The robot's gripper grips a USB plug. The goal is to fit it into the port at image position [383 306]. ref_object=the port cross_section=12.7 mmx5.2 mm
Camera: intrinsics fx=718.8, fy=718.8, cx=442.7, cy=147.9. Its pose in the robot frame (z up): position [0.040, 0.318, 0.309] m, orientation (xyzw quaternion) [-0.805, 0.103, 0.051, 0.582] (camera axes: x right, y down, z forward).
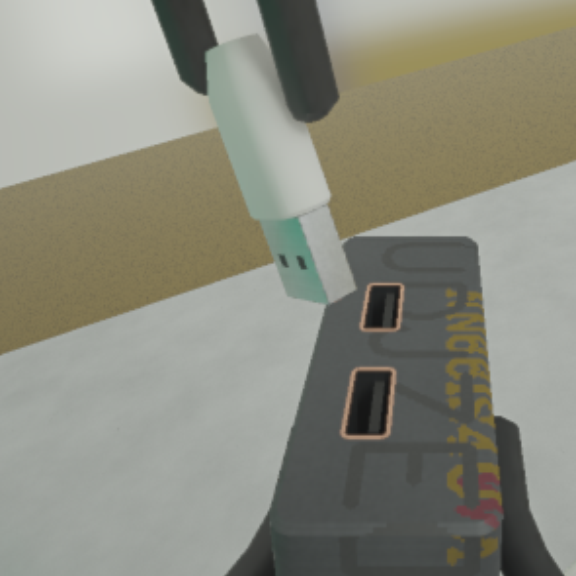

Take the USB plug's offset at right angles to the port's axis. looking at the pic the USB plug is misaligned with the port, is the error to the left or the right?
to the left
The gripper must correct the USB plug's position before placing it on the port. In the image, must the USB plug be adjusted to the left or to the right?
To the right
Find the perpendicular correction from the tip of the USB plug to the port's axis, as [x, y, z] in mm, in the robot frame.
[8.2, 17.2, -0.6]
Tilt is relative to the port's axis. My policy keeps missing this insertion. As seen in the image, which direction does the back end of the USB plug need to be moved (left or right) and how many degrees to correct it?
Right, 16 degrees
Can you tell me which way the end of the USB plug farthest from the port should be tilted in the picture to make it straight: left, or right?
Right
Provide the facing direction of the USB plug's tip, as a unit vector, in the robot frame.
[0.09, -0.18, -0.98]
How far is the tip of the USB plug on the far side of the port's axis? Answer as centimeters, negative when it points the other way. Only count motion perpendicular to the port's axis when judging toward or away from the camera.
-1.69
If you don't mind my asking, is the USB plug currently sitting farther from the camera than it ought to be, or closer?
closer
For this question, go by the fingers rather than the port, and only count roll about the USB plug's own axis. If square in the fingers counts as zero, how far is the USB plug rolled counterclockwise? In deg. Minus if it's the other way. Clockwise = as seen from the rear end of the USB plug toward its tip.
-12
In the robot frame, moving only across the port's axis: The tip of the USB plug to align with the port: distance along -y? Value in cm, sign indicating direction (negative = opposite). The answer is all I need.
-1.72
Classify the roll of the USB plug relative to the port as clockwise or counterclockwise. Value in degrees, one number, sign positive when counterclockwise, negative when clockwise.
42
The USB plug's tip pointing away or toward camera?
toward
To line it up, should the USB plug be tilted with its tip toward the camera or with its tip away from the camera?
Tilt it 15° with its tip away from the camera.
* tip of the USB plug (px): (321, 294)
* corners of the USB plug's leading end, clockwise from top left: (286, 297), (314, 283), (358, 290), (329, 306)
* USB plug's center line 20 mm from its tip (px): (270, 151)
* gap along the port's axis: 1.38 cm
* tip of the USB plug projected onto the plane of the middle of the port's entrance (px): (327, 379)
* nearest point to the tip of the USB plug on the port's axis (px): (380, 230)
